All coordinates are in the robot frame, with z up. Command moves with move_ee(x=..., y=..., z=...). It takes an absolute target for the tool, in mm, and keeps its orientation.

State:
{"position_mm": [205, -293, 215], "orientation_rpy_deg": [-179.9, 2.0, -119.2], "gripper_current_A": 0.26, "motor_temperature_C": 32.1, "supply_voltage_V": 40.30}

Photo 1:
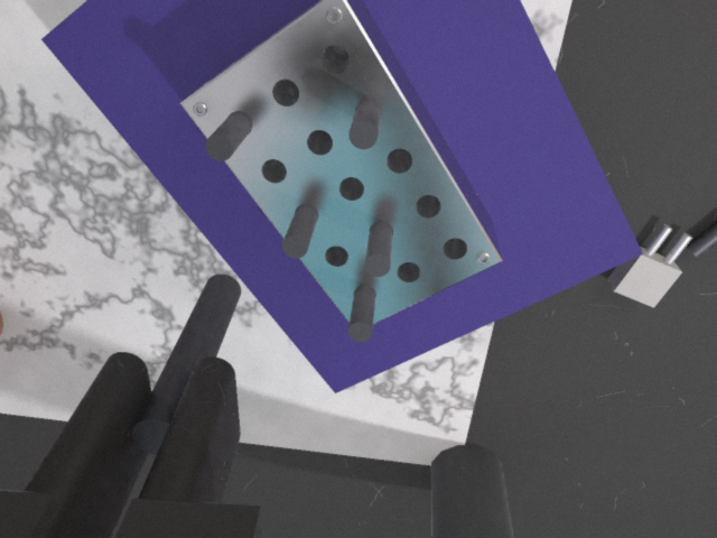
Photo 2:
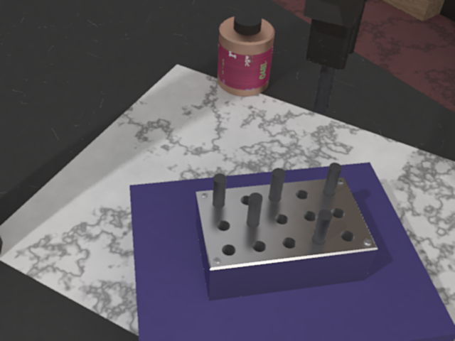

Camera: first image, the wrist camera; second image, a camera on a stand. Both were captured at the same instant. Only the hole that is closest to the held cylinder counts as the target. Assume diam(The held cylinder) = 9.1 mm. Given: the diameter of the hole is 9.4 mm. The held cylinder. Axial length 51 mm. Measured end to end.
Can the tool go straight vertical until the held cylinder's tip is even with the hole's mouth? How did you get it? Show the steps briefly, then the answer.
Now at [205, -293, 215]
Move by [0, 0, -84]
x: 205 + 0 = 205
y: -293 + 0 = -293
z: 215 - 84 = 131
So: move_ee(x=205, y=-293, z=131)
